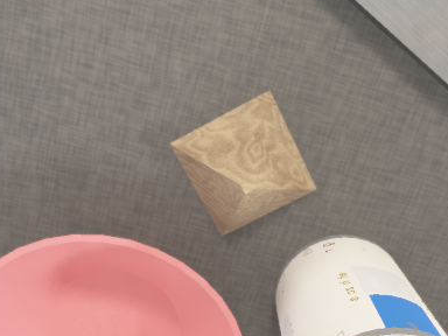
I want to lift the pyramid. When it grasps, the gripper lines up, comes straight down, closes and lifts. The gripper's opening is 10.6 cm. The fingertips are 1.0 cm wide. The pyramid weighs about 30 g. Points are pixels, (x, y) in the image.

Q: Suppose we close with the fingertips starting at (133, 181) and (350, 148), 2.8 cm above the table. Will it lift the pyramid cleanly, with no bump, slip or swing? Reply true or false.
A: false
